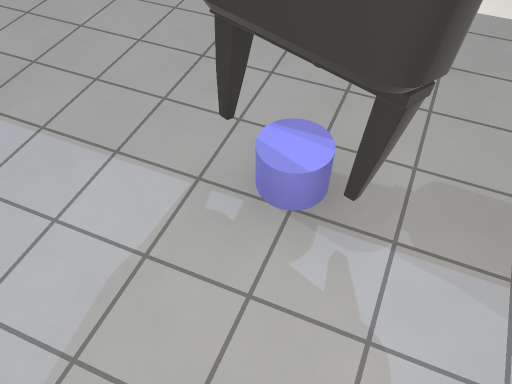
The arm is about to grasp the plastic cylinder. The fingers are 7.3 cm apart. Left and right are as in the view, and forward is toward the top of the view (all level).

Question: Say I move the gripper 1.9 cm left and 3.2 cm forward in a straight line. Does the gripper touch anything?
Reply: Yes.
